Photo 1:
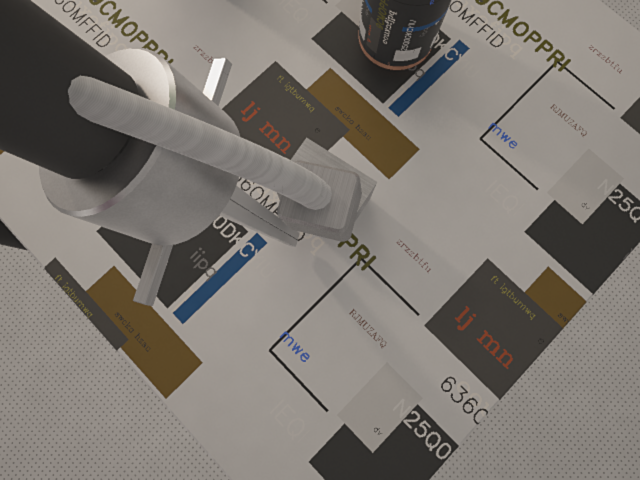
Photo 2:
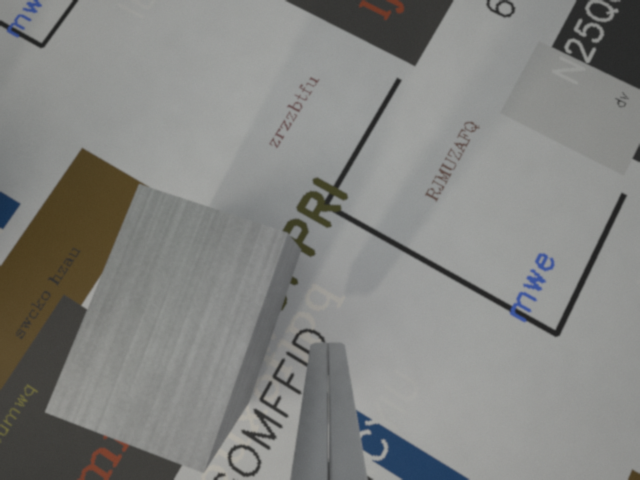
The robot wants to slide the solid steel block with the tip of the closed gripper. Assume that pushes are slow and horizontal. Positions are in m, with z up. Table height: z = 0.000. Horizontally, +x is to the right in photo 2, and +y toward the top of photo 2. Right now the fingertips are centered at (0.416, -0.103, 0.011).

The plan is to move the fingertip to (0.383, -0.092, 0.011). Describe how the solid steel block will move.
It slides along with almost no turn.
